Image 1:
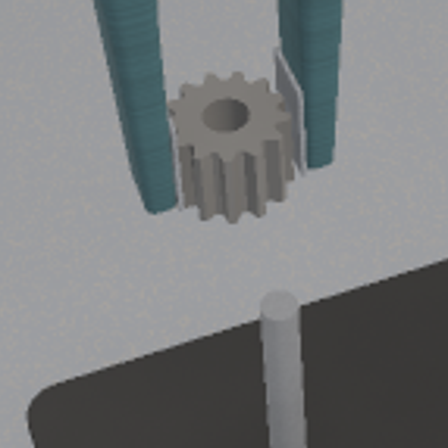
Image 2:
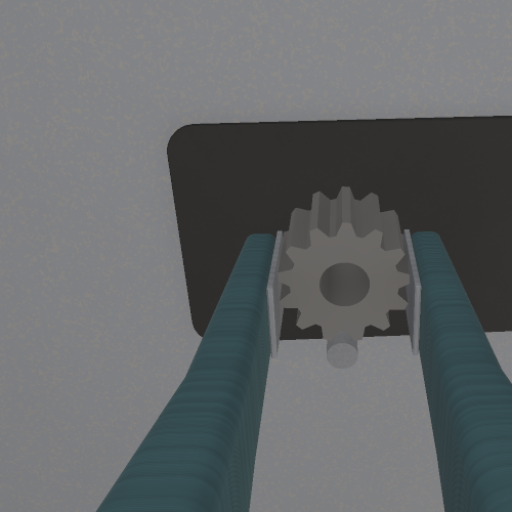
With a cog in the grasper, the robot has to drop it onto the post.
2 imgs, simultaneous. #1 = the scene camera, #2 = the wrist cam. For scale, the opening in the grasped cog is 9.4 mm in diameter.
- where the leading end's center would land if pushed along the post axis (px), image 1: [232, 190]
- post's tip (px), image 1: [279, 305]
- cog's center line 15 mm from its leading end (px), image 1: [226, 123]
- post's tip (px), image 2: [342, 356]

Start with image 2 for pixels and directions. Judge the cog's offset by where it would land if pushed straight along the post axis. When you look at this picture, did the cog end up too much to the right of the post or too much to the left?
right

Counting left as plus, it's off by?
-0.6 mm
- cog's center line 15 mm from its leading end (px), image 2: [344, 278]
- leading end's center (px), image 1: [231, 176]
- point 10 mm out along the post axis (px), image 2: [342, 383]
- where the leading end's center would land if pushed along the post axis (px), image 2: [343, 234]

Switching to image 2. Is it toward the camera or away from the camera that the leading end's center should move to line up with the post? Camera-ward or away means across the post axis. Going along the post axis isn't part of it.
away
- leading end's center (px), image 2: [344, 243]
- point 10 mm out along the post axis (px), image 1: [276, 270]

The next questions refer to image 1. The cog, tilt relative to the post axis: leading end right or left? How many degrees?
0 deg
